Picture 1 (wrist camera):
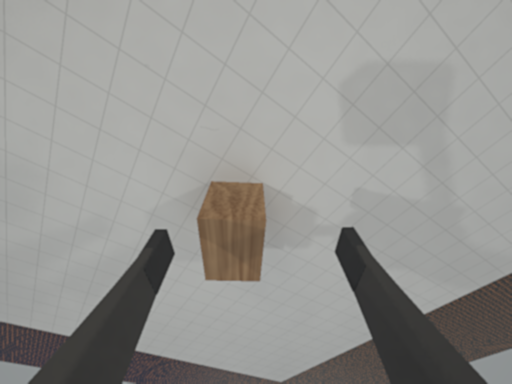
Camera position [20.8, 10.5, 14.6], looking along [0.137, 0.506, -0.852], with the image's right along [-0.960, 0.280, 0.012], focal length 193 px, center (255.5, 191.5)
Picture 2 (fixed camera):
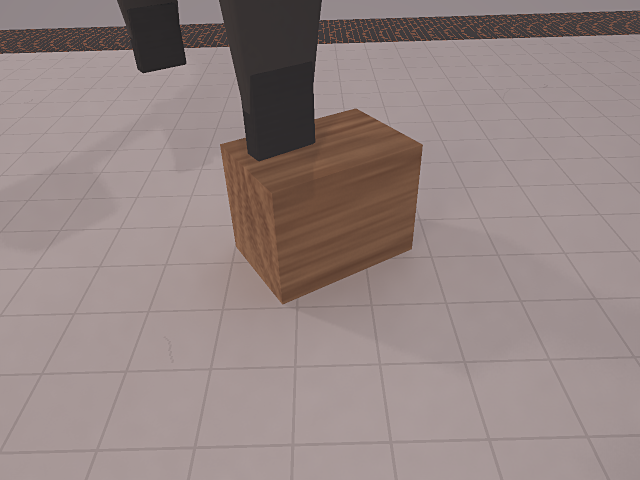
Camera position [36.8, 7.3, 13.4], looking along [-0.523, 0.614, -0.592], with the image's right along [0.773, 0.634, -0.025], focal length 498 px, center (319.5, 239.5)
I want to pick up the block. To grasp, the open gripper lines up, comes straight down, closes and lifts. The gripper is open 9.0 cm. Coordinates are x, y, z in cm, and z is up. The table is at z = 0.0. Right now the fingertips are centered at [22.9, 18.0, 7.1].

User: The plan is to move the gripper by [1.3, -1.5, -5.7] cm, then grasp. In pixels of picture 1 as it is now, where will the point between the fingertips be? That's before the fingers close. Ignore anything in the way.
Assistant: [232, 175]

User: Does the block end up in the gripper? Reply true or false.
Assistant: false

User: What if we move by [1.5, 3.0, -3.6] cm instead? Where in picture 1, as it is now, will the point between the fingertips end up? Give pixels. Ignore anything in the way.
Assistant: [247, 236]

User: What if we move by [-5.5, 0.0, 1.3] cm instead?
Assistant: [371, 236]

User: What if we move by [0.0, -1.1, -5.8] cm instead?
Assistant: [250, 175]

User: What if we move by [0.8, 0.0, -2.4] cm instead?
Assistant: [243, 216]
